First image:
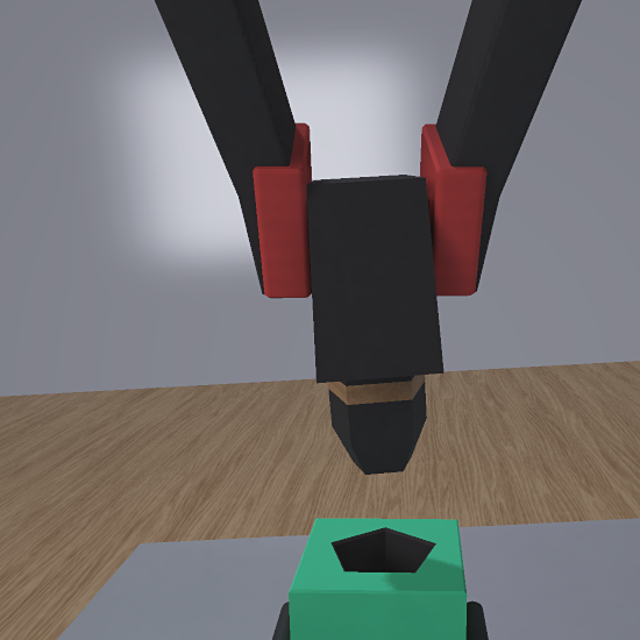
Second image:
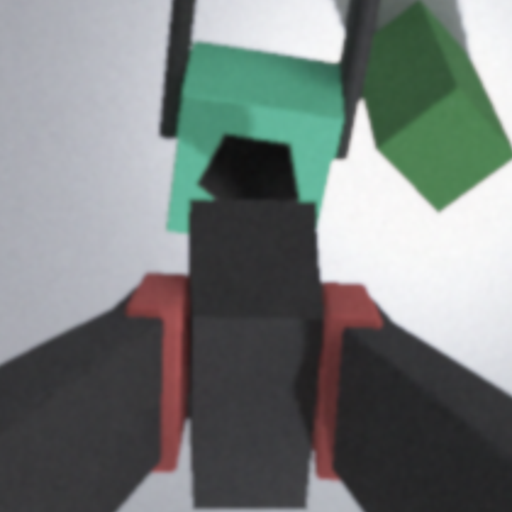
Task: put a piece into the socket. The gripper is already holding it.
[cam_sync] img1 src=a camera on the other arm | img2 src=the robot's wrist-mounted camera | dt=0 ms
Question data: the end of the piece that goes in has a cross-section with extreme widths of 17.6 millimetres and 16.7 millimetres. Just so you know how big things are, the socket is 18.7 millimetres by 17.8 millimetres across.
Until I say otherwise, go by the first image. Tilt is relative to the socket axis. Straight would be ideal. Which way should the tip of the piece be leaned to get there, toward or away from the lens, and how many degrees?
Toward the lens, 5°
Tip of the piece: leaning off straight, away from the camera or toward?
Away
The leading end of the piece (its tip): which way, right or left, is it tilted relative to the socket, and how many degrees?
Right, 3°
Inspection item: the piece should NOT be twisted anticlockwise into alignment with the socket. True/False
True
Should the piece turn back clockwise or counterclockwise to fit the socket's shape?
clockwise
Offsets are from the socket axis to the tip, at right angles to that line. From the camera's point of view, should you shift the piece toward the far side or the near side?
The near side
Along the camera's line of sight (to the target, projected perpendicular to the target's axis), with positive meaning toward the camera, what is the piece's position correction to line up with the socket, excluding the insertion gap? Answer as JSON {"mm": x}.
{"mm": 3.6}
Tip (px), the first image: x=382, y=462
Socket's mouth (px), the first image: x=382, y=550
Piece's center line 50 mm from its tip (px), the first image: x=362, y=181
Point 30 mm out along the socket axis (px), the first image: x=381, y=391
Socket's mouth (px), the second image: x=250, y=177
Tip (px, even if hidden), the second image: x=244, y=239
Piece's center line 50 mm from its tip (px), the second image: x=253, y=419
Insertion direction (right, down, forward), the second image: [0.02, -0.66, 0.75]
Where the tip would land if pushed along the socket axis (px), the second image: x=248, y=193
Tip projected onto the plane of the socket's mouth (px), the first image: x=383, y=542
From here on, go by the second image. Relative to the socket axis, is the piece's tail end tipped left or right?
Right
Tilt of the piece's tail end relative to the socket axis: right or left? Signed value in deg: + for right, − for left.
4
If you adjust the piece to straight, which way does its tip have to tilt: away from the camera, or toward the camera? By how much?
Toward the camera, 5 degrees
